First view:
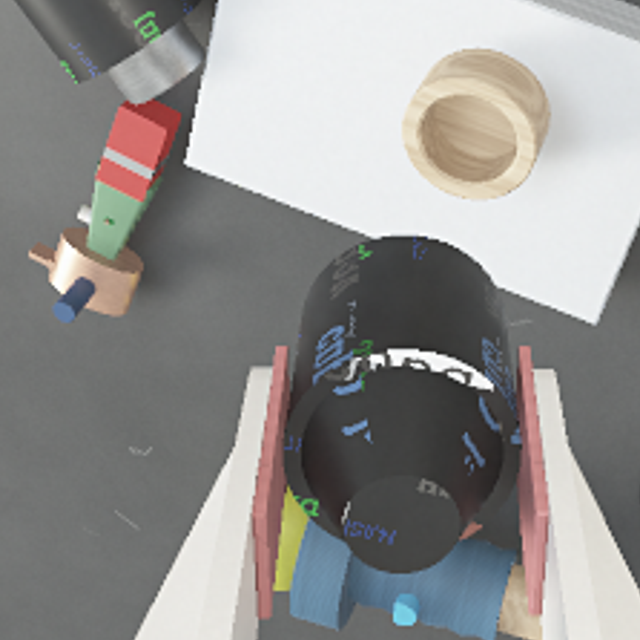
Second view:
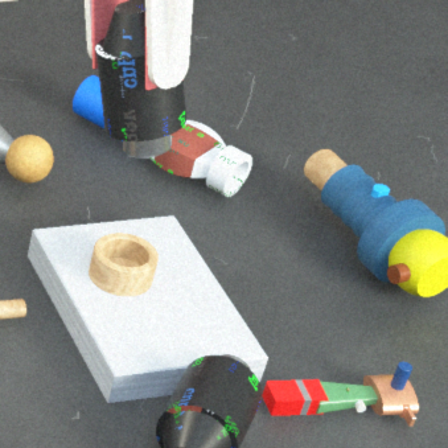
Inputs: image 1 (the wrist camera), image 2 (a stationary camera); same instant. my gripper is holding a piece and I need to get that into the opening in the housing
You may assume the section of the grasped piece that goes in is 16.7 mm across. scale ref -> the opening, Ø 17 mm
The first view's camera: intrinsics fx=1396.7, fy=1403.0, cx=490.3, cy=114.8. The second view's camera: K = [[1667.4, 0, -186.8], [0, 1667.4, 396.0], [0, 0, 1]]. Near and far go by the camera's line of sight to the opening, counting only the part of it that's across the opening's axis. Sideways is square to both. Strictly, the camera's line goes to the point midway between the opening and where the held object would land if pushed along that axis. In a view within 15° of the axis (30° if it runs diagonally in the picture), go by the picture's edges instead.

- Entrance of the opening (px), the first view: (468, 141)
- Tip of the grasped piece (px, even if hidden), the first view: (404, 294)
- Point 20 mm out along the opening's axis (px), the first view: (436, 203)
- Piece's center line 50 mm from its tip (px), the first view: (401, 513)
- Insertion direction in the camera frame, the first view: [0.23, -0.47, 0.85]
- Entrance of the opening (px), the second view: (126, 251)
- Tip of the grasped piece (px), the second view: (147, 147)
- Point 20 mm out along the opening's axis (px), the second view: (137, 207)
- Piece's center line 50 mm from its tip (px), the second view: (134, 12)
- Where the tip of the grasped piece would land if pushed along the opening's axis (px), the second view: (122, 248)
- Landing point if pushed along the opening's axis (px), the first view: (479, 141)
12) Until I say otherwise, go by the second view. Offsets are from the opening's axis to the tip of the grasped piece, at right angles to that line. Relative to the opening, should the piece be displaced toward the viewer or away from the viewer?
Toward the viewer
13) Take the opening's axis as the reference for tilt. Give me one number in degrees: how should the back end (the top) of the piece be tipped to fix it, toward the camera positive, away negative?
+6°
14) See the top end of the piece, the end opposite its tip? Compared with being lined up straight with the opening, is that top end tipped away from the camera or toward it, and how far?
Away from the camera, 6 degrees.
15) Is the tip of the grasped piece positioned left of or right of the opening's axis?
Left
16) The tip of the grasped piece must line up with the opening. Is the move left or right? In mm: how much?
Right, 1.6 mm
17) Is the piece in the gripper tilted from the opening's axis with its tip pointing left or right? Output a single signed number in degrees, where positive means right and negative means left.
+18
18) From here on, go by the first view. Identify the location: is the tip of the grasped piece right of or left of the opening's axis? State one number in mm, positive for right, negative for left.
+1.8
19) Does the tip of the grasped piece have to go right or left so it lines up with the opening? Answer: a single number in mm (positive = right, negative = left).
-1.8
